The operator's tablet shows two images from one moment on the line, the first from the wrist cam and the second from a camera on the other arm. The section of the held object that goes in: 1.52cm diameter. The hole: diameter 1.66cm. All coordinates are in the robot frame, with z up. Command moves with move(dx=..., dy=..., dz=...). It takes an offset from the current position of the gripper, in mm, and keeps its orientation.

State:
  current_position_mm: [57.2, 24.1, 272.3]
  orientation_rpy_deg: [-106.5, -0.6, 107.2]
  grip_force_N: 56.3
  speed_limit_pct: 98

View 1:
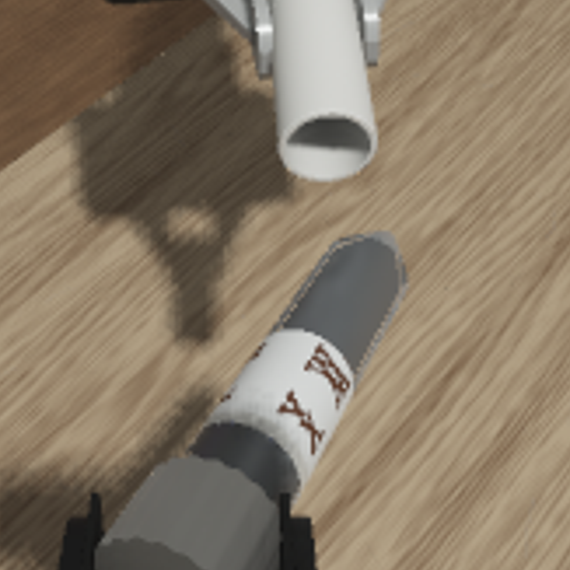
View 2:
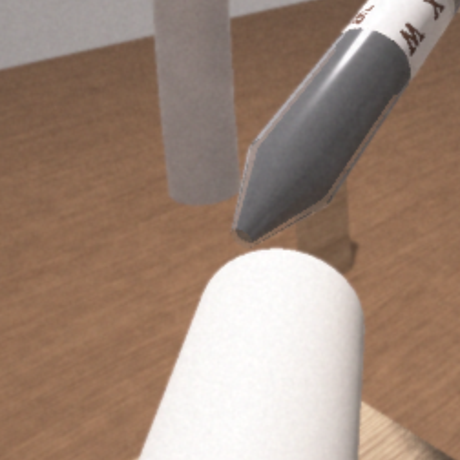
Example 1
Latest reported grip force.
56.3 N

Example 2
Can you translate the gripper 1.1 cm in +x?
move(dx=11.0, dy=0.0, dz=0.0)
